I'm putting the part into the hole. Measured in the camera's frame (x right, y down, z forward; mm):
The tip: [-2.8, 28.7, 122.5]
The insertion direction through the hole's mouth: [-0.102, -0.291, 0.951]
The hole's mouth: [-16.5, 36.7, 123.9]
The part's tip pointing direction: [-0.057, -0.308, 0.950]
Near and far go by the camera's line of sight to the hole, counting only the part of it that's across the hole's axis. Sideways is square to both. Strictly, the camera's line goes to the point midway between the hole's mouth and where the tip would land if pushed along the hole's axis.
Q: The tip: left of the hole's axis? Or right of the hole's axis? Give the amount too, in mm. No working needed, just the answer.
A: 13.8 mm right

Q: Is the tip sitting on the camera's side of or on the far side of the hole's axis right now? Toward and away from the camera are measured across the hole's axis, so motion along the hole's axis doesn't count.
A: Camera's side

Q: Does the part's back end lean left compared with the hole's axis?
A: Yes

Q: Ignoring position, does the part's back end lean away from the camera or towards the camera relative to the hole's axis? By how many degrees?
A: 1° away
